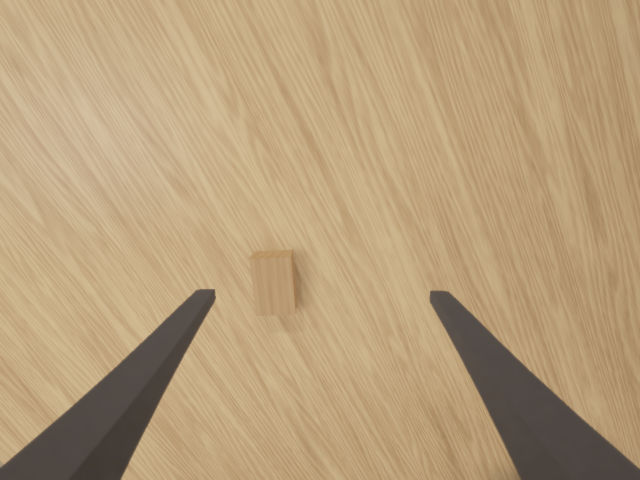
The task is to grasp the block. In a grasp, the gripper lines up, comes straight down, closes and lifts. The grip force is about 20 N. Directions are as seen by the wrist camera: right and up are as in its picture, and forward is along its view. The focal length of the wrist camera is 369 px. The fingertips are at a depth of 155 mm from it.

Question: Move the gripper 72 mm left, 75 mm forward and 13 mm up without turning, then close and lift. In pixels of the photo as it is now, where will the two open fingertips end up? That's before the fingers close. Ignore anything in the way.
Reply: [134, 254] and [278, 255]

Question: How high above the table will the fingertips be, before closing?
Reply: 11 mm

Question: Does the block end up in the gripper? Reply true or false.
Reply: false
